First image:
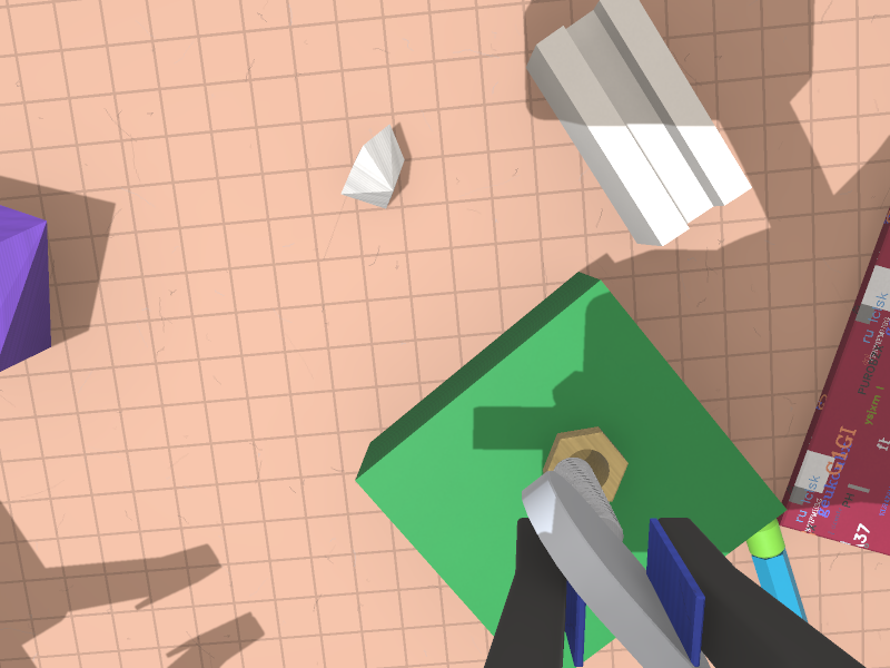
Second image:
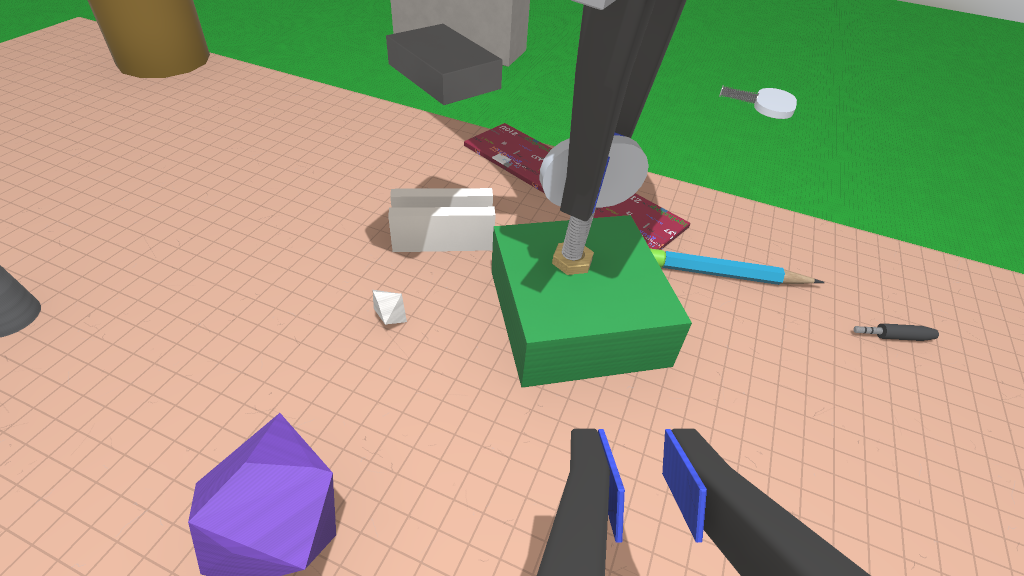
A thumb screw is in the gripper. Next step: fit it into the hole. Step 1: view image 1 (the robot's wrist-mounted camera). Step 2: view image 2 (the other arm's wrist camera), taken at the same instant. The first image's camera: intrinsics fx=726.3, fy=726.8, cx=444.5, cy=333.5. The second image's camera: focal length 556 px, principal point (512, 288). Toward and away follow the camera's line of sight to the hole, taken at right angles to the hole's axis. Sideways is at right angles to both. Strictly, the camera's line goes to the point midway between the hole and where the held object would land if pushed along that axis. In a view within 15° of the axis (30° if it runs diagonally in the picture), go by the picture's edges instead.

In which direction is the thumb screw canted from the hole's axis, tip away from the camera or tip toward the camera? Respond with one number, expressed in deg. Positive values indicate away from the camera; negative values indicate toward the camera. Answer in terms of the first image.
-4
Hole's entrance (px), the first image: (586, 470)
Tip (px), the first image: (572, 475)
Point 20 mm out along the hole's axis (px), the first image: (603, 502)
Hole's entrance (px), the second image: (573, 253)
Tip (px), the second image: (571, 253)
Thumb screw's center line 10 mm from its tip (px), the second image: (576, 237)
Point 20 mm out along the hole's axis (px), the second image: (579, 220)
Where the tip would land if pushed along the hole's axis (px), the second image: (570, 258)
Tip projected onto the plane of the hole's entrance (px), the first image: (570, 471)
